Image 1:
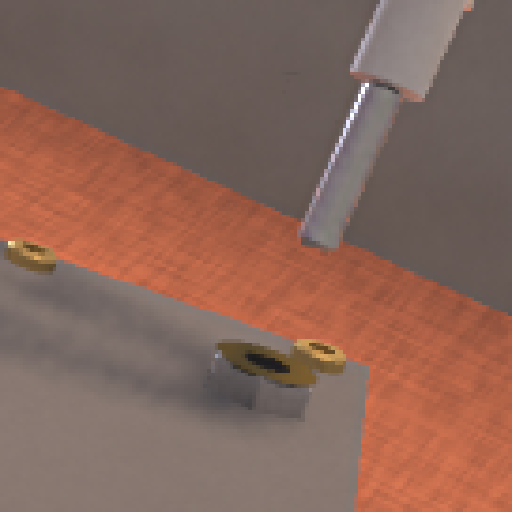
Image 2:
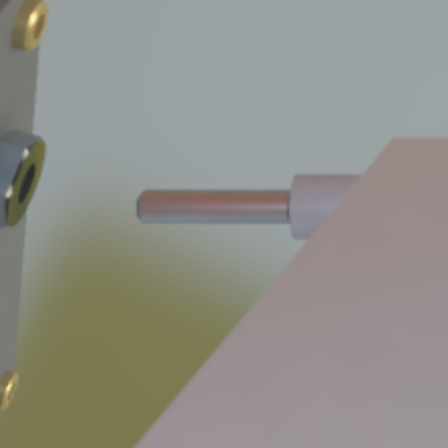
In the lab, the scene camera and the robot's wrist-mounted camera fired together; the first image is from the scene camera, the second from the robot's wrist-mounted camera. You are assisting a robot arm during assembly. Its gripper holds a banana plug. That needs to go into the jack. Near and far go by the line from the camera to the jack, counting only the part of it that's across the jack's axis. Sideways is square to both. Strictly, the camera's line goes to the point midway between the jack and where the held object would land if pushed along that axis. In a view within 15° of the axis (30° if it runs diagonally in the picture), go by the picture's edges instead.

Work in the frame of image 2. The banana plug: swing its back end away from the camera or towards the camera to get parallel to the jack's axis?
away

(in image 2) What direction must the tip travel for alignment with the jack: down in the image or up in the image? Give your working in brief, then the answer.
Tip at [140, 207], jack at [26, 183]
Gap along the axis ≈ 12.7 mm
Pushed straight in, it lands at [29, 175]
Its miss has a component of 8.3 px up in the image
Scale that way ≈ 8.95 px/mm
Offset = 8.3 / 8.95 = 0.9 mm
Answer: down

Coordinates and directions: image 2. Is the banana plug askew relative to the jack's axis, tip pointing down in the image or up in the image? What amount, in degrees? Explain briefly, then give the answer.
Tip at [140, 207]
20 mm back along its center line: [312, 207]
If it were straight, that would be at [306, 255]
The difference has a component of 46.8 px up in the image
At about 8.6 px/mm, that's 46.8 / 8.6 = 5.4 mm
Its back end leans asin(5.4 / 20) = 16° that way, so its tip points down in the image
Answer: 16° down
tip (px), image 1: [313, 248]
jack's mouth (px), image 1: [266, 363]
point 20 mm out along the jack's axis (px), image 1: [332, 182]
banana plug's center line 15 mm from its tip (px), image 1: [374, 113]
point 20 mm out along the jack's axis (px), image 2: [199, 232]
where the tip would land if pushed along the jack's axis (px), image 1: [272, 362]

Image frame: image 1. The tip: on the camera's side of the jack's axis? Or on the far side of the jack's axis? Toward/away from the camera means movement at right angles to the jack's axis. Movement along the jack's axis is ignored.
far side

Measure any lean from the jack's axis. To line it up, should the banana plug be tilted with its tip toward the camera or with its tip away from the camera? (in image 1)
Tilt it 20° with its tip away from the camera.

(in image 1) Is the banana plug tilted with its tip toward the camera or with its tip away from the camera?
It's tilted 20° with its tip toward the camera.
